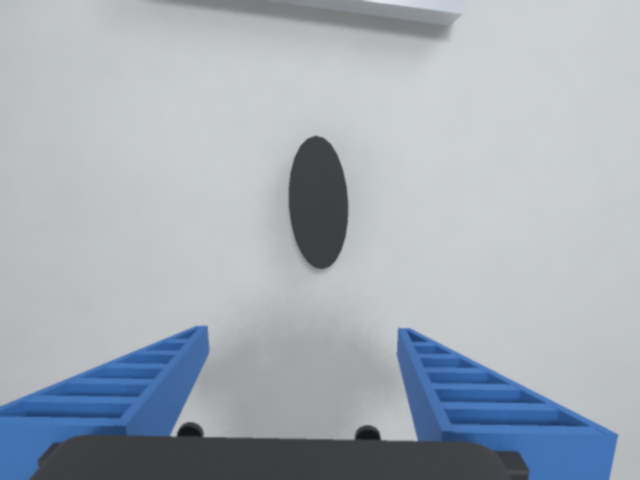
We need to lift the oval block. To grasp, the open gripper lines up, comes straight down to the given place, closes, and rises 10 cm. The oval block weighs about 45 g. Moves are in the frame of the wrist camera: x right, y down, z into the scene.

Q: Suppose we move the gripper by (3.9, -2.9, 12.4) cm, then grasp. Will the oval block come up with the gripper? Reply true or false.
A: false
